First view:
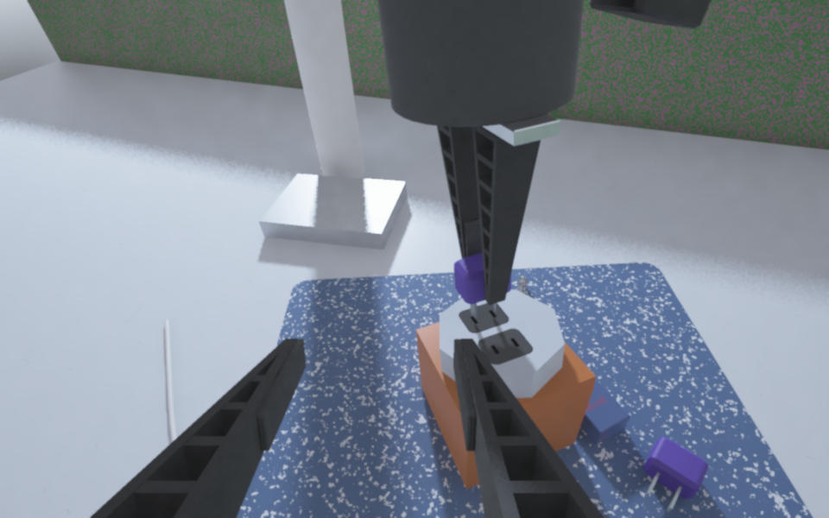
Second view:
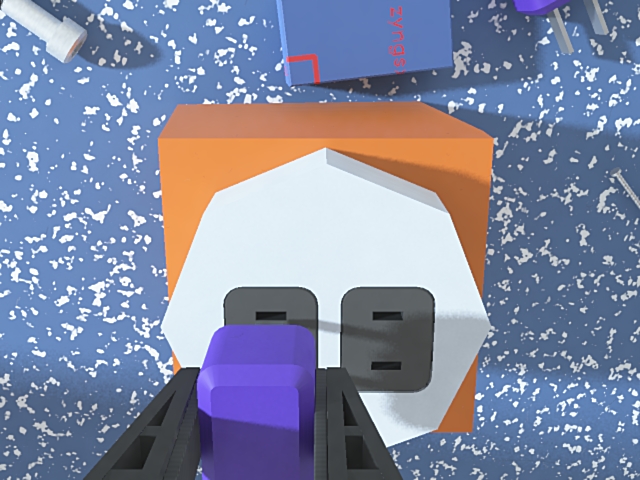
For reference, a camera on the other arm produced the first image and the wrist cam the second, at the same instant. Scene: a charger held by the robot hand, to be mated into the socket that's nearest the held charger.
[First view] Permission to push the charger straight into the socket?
Yes. It's lined up and straight, so push it straight in.
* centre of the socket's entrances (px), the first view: (483, 316)
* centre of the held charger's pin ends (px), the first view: (483, 312)
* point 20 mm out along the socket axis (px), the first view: (483, 292)
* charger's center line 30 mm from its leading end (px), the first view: (482, 273)
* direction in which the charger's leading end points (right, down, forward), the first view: [0.10, 0.81, 0.57]
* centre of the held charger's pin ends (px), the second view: (270, 349)
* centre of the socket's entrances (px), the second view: (271, 341)
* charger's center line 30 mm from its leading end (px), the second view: (259, 420)
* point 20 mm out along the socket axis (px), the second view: (265, 383)
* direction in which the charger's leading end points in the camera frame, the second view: [0.00, -0.30, 0.95]
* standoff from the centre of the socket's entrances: 3.9 mm
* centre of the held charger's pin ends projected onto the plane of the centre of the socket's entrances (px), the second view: (271, 341)
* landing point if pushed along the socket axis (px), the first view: (483, 317)
